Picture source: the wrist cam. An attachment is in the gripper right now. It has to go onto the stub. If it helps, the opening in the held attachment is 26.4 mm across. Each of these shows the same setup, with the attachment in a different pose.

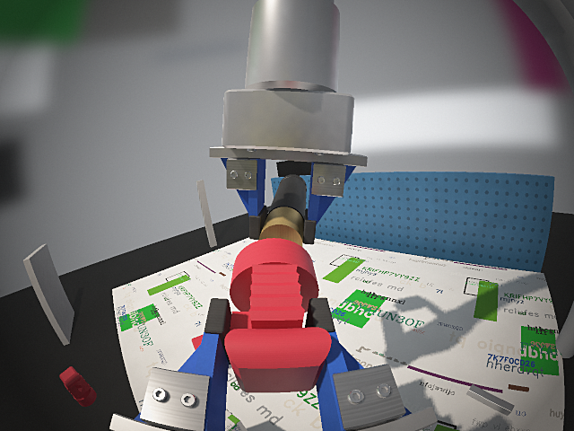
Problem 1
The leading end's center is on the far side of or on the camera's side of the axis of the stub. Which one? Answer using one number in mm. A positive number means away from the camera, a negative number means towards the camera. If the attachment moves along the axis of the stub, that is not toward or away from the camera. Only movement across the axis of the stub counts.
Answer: -2
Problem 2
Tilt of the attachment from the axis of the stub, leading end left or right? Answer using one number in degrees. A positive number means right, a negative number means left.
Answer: -10
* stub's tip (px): [280, 244]

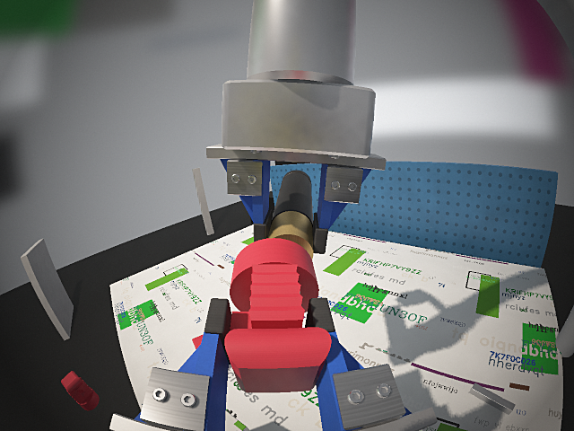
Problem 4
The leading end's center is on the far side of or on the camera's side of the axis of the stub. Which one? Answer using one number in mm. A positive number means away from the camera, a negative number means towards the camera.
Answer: 0
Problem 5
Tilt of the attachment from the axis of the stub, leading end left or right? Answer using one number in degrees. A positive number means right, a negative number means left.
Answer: -8
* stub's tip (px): [288, 254]

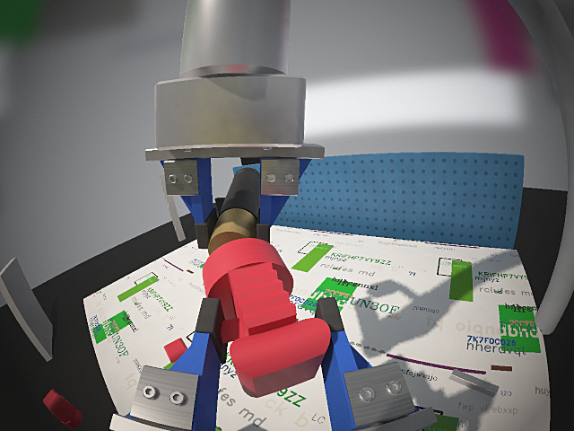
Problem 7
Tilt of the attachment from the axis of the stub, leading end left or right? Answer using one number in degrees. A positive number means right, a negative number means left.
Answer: -19
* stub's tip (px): [232, 252]

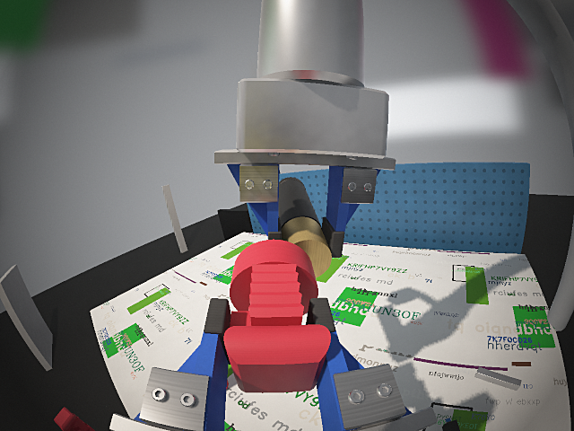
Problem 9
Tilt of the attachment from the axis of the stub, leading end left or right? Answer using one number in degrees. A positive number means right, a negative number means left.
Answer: 0
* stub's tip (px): [307, 261]

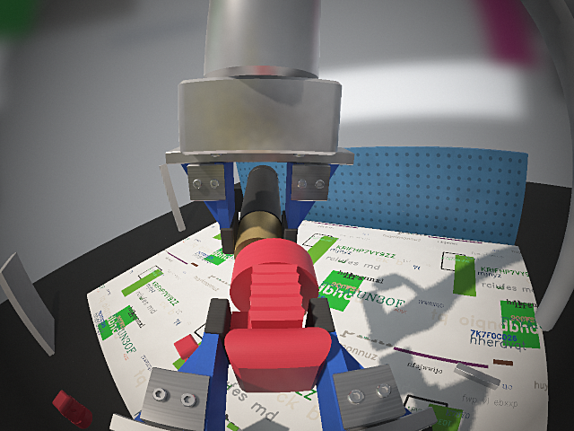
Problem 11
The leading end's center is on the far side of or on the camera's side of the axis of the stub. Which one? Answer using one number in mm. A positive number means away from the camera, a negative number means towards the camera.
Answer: -1
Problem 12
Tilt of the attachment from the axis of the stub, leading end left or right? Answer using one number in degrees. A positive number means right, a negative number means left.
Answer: 0
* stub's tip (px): [259, 257]

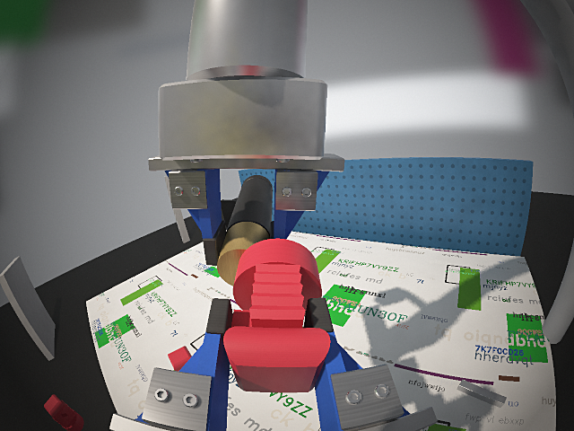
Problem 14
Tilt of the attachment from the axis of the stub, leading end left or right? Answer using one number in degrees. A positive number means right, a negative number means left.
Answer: +2
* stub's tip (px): [243, 270]

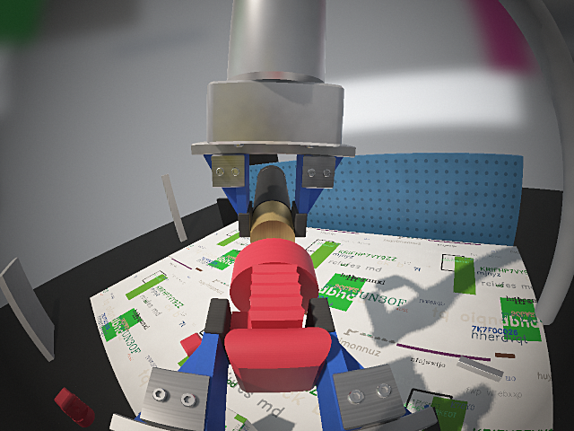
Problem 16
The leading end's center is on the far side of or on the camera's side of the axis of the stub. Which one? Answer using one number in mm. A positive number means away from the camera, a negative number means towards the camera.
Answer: 0
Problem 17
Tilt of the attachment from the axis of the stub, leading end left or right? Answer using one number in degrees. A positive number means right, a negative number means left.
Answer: 0
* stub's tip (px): [272, 240]

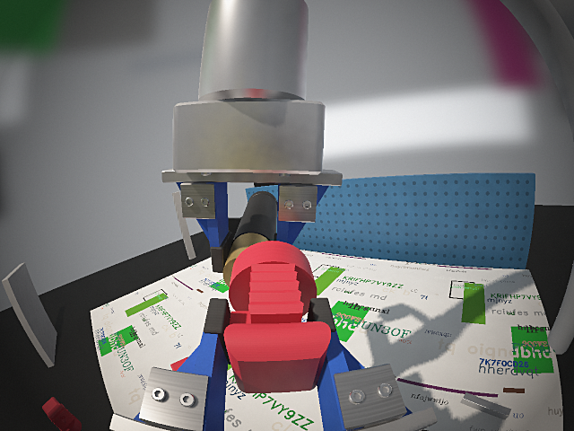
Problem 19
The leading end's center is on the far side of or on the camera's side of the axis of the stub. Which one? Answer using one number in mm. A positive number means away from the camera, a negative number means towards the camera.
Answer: -7
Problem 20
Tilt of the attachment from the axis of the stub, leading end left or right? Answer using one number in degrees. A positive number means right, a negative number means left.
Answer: -4
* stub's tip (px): [247, 277]
